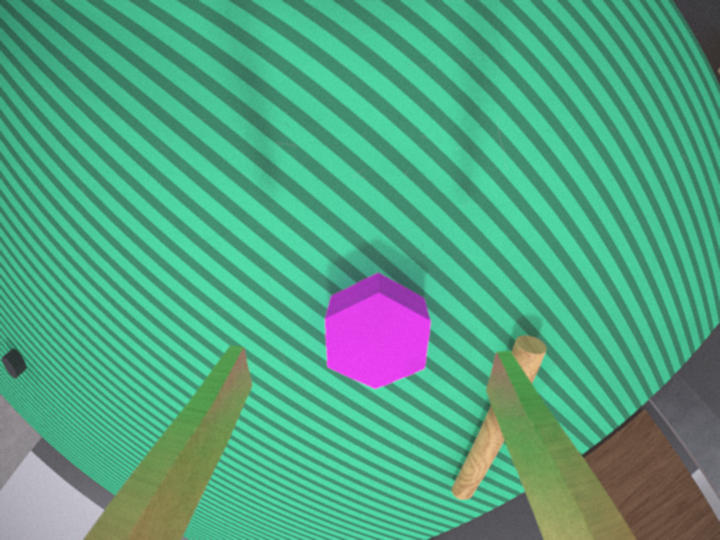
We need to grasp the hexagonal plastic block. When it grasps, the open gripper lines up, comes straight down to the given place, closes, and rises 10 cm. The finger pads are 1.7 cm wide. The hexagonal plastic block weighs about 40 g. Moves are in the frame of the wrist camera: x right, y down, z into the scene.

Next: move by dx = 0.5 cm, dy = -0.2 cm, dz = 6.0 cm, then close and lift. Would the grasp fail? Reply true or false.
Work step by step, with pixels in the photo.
Open fingertips: (295, 330) and (456, 333)
Their height above the table: 1.2 cm
Way in: clear.
The fingers overlap it by 1.1 cm from their tips.
Width at the pads: 4.7 cm
Once gripped, the pads press on it head-on.
Weight: about 40 g
Center of mass: (376, 332), 0.0 cm horizontally from the middle of where it's gripped
The pads can hold that.
Answer: false
